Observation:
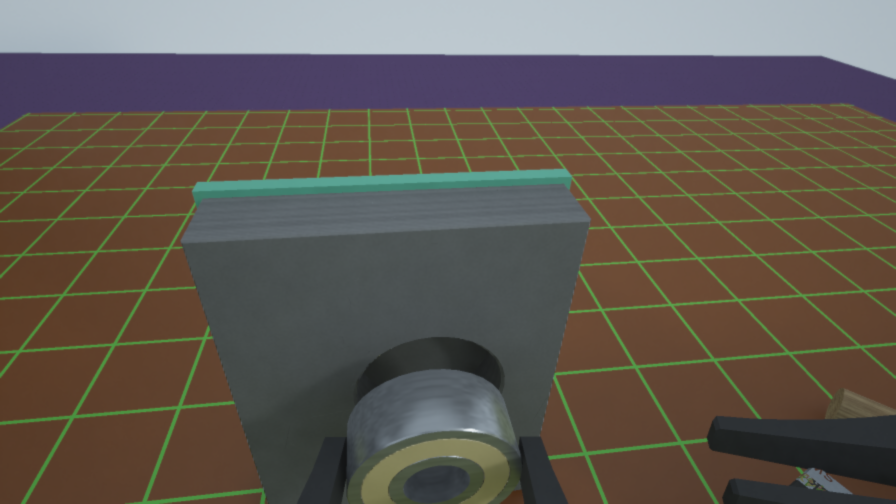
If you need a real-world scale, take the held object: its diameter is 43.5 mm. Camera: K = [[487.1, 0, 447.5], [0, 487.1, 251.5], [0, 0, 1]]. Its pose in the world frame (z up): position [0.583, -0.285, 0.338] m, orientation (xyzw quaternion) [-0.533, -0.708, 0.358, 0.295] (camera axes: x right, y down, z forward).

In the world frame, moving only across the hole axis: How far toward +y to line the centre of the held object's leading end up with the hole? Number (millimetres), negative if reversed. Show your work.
Move to the right ≈ 2.1 mm, along [-0.40, 0.91, 0.11]
Move further from the camera ≈ 3.6 mm, along [-0.04, 0.10, -0.99]
y: 2.1 × 0.91 + 3.6 × 0.1 = 2.3 mm
Answer: 2.3
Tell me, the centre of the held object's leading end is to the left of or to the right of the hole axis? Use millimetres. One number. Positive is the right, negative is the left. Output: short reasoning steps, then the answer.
Leading end at (428, 424), hole at (430, 391)
Gap along the axis ≈ 13.4 mm
Pushed straight in, it lands at (422, 385)
Its miss has a component of 7.0 px to the left
Scale that way ≈ 3.37 px/mm
Offset = 7.0 / 3.37 = 2.1 mm
Answer: -2.1
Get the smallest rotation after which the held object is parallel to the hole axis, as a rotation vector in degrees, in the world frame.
[0, 0, 0]
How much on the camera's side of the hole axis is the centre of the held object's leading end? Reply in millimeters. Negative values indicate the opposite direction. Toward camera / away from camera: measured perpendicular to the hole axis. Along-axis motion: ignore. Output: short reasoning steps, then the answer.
Leading end at (428, 424), hole at (430, 391)
Gap along the axis ≈ 13.4 mm
Pushed straight in, it lands at (422, 385)
Its miss has a component of 8.0 px nearer to the camera
Scale that way ≈ 2.19 px/mm
Offset = 8.0 / 2.19 = 3.7 mm
Answer: 3.7
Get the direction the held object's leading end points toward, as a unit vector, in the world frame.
[-0.91, -0.41, 0.00]
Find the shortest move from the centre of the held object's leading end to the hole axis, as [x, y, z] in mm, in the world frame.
[-1.0, 2.3, -3.4]
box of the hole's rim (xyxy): [356, 339, 501, 436]
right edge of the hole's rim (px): (501, 379)
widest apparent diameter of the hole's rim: 146 px
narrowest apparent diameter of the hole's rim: 95 px
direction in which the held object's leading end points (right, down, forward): [-0.16, -0.57, 0.81]
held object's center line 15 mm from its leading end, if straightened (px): (435, 475)
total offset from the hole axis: 4.2 mm
